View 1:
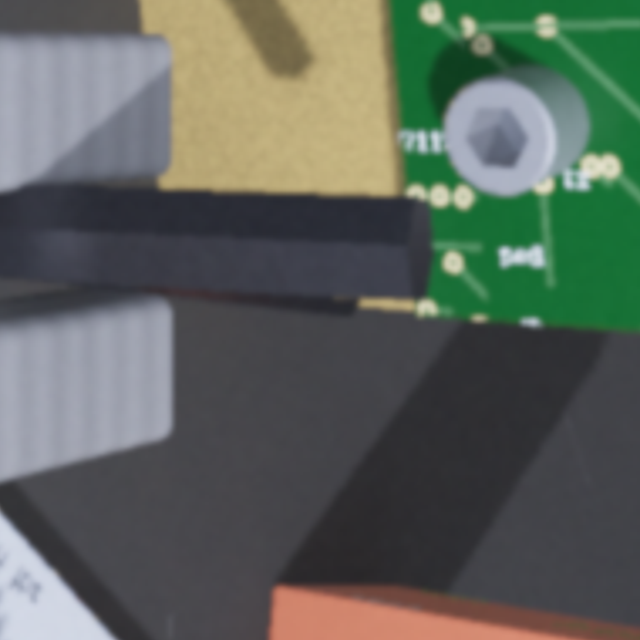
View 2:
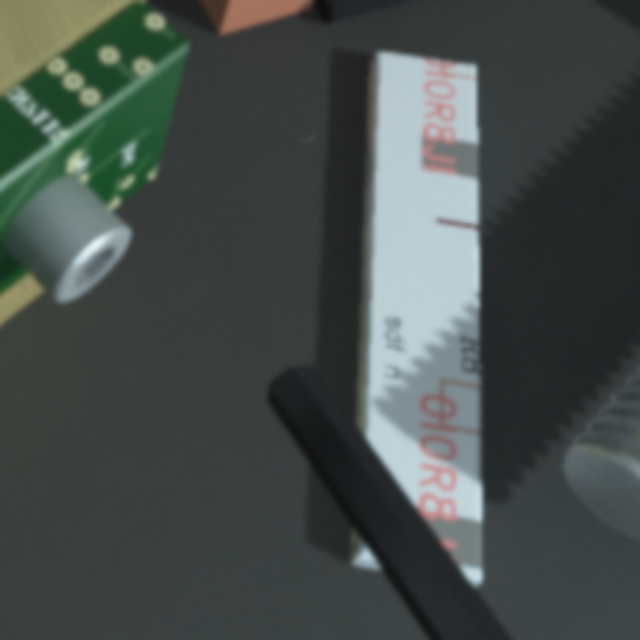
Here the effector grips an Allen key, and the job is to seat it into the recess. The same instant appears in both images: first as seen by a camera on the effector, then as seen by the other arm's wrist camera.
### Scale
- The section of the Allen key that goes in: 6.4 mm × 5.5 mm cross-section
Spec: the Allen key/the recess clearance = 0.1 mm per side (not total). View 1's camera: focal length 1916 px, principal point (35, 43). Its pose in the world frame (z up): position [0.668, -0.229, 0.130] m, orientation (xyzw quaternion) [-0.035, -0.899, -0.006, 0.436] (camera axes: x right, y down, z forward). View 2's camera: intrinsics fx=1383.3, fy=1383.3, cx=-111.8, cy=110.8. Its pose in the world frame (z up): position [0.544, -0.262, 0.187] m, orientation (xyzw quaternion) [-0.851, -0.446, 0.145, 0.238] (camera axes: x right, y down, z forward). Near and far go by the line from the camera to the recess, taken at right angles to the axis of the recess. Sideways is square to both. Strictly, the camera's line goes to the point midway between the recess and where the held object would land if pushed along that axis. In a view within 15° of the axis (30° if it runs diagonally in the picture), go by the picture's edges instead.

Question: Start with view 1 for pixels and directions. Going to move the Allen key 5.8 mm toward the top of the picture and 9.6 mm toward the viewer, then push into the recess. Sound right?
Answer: Not yet. Tilt the Allen key's rear end 10° toward the bottom of the picture and 20° away from the viewer, pivoting on its tip. Then make that move, and push it straight in.
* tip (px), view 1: (336, 284)
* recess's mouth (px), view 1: (496, 137)
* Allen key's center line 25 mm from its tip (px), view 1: (248, 269)
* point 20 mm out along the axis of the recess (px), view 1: (398, 181)
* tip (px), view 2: (288, 381)
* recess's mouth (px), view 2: (94, 267)
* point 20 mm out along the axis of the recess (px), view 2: (230, 404)
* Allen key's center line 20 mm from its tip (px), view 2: (400, 539)
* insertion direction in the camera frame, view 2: [-0.62, -0.65, 0.44]
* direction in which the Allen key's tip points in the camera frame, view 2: [-0.34, -0.63, 0.70]
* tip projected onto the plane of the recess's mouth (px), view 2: (149, 244)
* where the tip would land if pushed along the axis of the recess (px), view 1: (443, 230)
